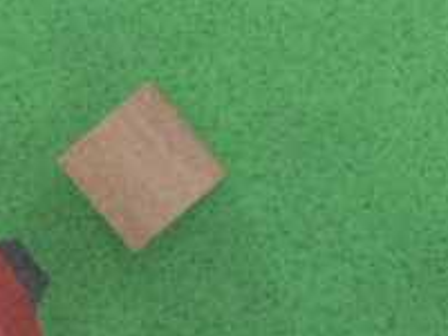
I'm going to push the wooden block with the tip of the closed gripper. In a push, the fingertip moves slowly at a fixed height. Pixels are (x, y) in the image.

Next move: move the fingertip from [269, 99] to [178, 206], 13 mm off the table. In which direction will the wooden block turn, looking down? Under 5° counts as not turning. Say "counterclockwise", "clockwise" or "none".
clockwise
